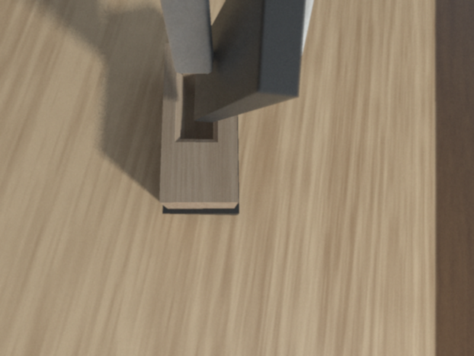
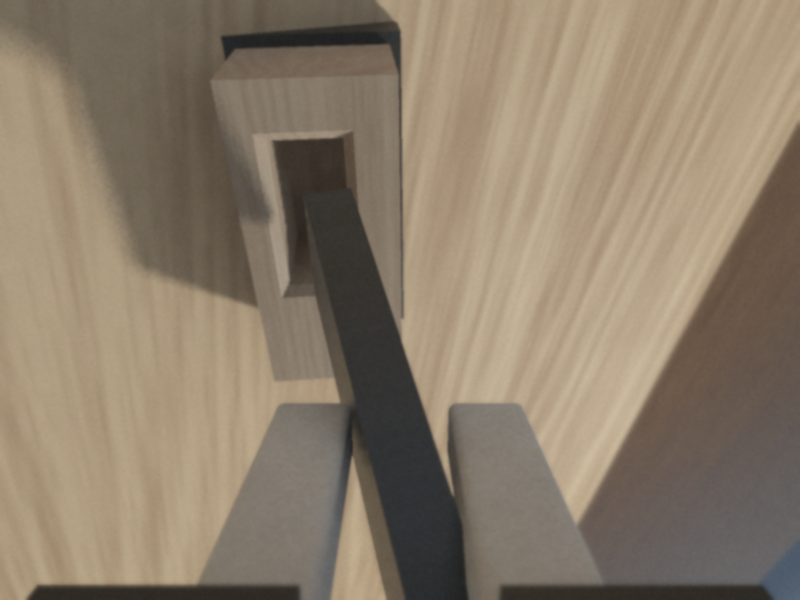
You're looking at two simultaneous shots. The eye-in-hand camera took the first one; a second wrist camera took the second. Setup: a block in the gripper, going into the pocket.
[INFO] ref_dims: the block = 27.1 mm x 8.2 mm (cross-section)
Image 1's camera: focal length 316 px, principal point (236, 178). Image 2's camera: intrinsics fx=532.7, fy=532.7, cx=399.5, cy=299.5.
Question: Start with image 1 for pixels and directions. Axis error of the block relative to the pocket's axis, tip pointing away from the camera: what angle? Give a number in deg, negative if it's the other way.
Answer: 18
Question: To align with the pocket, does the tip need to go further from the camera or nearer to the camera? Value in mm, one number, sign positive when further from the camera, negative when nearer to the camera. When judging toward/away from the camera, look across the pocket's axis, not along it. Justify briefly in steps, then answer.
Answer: Image 1: tip at (204, 88), pocket at (196, 101)
Image 2: tip at (330, 244), pocket at (314, 222)
Let g be the gap along the axis, d the offset away from image 1's camera, and s the offset to the right in image 1
s ≈ 3.8 mm
In image 1 it looks 5.1 mm out along the axis: 0.42 g + 0.91 d - 0.03 s = 5.1
In image 2 it looks 3.7 mm out along the axis: 0.47 g - 0.85 d - 0.24 s = 3.7
Solving: g = 11.0 mm, d = 0.7 mm
Answer: -0.7
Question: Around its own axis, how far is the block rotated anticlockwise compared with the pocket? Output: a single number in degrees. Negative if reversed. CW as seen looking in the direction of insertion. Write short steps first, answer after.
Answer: Across its tip, its midline runs from (196, 87) to (213, 89)
Matched to the pocket, that would run from (196, 87) to (213, 88)
So it's rolled about 1° clockwise
Answer: -1
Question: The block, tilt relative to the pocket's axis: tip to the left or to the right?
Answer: Left
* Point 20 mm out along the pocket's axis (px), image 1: (194, 79)
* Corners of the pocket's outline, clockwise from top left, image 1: (181, 66), (213, 67), (213, 138), (179, 137)
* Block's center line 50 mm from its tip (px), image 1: (238, 57)
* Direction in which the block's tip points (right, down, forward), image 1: [-0.27, -0.11, 0.96]
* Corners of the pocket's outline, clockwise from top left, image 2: (265, 144), (343, 141), (354, 286), (289, 290)
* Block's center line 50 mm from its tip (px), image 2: (402, 508)
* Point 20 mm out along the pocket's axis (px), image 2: (308, 275)
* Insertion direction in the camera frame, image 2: [-0.08, -0.59, 0.80]
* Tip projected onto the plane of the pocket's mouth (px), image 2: (331, 217)
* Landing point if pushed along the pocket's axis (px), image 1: (205, 99)
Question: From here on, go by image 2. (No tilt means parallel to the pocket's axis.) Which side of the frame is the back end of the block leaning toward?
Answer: Right
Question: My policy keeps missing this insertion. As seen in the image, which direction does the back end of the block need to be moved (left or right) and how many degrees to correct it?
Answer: Left, 14 degrees
